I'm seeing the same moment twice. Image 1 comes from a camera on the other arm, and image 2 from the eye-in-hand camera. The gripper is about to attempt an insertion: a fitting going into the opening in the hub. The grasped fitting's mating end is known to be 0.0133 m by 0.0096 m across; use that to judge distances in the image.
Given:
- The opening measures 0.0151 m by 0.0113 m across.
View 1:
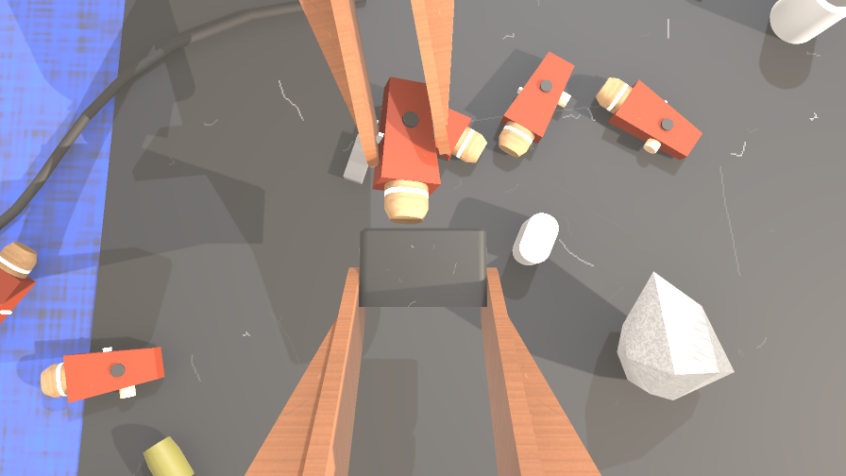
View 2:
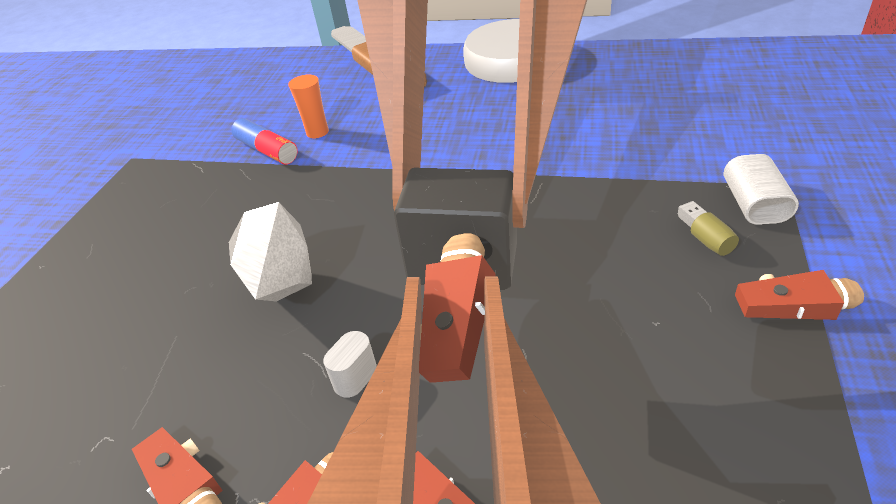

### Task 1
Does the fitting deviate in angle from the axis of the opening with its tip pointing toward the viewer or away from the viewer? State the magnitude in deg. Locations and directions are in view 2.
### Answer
10.0 degrees toward
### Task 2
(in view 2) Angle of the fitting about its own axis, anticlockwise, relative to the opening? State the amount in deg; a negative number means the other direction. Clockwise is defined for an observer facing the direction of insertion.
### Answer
+19.7
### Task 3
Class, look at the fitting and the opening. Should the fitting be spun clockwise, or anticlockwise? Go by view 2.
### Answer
clockwise
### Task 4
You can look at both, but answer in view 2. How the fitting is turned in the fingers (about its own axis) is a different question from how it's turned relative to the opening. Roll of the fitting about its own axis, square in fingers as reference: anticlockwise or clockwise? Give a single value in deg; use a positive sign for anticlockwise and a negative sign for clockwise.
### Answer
+26.3
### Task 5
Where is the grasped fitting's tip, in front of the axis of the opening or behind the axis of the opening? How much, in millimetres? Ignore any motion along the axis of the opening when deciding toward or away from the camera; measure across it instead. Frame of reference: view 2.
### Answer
6.1 mm in front
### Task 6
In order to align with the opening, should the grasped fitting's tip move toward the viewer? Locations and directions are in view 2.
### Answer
no
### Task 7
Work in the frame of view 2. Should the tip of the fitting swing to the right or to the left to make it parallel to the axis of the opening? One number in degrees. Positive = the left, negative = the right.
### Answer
-3.1
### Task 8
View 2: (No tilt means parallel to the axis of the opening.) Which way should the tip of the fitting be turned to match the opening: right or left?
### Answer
Right
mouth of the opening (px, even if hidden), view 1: (405, 234)
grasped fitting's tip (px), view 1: (406, 220)
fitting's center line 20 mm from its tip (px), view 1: (406, 158)
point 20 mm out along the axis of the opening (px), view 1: (406, 170)
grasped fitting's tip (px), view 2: (465, 241)
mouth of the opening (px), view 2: (469, 248)
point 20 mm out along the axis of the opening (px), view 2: (459, 294)
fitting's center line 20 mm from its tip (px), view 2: (456, 295)
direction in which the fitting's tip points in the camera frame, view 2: [0.14, -0.81, 0.57]
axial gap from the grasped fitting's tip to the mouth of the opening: 3.3 mm
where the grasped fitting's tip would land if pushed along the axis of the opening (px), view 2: (466, 233)
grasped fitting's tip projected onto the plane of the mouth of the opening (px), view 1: (406, 231)
